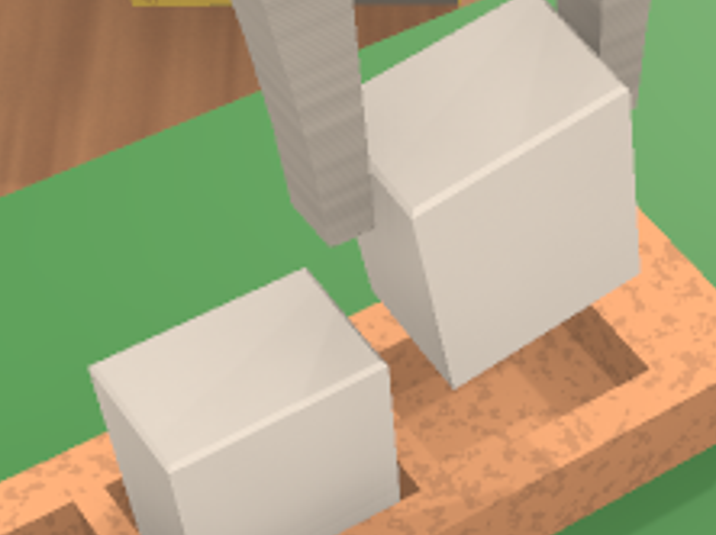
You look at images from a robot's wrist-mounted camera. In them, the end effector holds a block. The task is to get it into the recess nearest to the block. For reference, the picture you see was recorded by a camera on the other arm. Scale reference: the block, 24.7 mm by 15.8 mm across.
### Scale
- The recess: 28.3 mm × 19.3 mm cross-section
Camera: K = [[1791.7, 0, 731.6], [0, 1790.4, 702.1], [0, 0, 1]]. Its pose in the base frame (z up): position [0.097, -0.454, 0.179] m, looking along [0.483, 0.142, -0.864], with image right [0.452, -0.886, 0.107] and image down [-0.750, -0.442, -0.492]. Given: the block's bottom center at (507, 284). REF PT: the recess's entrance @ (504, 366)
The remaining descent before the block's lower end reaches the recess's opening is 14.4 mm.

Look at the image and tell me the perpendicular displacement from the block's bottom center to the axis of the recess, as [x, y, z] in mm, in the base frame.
[0.3, 0.6, 0.0]
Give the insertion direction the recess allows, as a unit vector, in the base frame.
[0.00, 0.00, -1.00]
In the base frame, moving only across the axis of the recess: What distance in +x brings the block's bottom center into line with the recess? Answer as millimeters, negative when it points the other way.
0
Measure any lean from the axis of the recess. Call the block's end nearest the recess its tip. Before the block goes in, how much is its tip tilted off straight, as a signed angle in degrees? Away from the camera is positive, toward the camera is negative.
+7°
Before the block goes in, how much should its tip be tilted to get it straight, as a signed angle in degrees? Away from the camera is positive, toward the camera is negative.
-7°
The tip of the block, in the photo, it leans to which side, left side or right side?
right
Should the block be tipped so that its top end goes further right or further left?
right
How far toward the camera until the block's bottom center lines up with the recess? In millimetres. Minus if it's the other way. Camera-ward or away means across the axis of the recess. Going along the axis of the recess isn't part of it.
-1
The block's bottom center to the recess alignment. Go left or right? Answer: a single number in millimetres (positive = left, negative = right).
0
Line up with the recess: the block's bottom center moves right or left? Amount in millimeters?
0 mm
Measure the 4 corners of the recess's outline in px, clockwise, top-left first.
(355, 363), (555, 265), (650, 369), (448, 475)
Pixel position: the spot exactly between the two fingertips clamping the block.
(469, 162)
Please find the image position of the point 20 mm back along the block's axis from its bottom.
(486, 166)
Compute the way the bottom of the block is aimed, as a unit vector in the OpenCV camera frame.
[-0.01, 0.38, 0.93]
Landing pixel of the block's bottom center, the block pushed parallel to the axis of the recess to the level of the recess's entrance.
(507, 369)
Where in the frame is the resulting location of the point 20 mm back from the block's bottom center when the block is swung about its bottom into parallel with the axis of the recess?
(507, 146)
